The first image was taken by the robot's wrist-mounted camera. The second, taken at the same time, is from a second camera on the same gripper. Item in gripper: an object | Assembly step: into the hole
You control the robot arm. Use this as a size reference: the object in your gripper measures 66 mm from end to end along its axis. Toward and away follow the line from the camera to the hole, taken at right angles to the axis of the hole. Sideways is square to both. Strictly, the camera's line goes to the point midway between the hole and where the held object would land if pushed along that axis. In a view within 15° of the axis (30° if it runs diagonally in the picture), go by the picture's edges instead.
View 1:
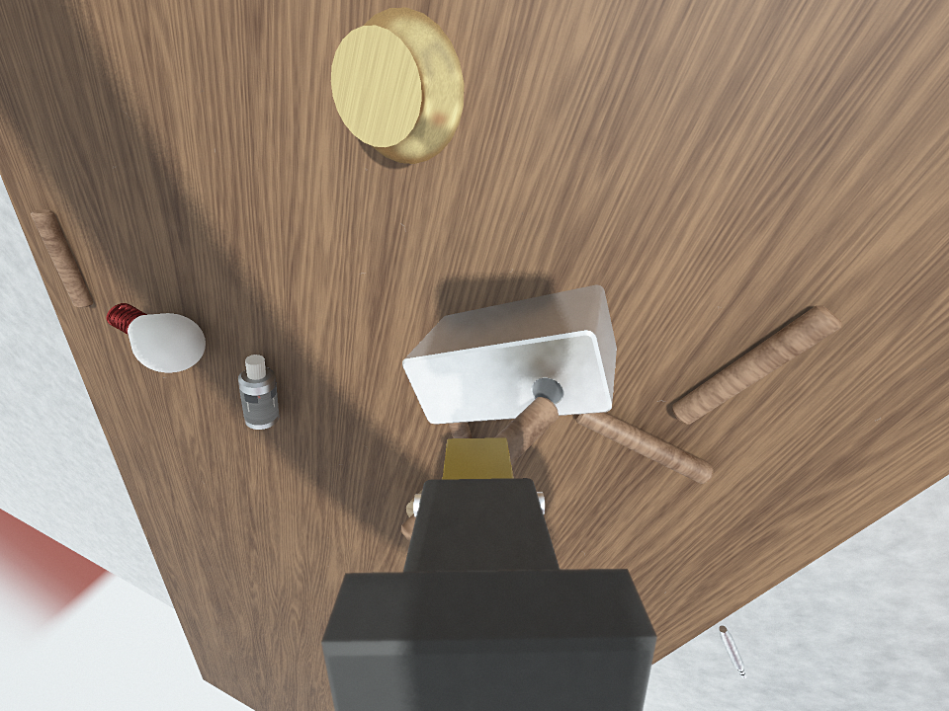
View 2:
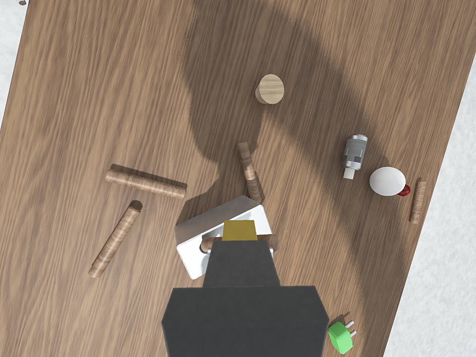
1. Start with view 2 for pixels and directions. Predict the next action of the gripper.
Swing the object's tail end 33.8 degrees left and 8.4 degrees to the far side, pivoting on its tip. Move the object 4.2 mm to the far side. Then slide it straight in.
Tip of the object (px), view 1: (549, 405)
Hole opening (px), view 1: (547, 391)
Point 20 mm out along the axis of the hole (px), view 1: (536, 425)
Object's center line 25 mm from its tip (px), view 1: (502, 451)
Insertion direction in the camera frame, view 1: [0.32, -0.49, 0.81]
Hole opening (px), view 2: (206, 246)
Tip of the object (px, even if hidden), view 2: (205, 244)
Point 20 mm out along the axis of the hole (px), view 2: (212, 259)
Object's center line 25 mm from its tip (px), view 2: (227, 244)
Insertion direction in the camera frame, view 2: [-0.34, -0.13, 0.93]
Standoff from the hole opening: 3.3 mm
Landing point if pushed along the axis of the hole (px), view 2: (204, 242)
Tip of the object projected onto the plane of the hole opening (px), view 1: (551, 400)
